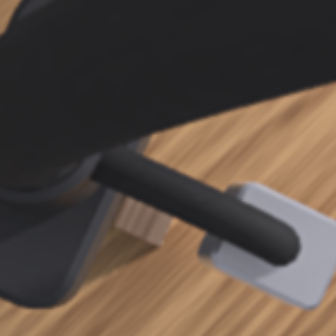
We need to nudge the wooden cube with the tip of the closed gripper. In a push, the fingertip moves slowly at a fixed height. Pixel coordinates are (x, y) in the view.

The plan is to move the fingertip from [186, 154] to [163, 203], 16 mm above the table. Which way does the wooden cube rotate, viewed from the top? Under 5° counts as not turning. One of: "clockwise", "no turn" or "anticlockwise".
clockwise
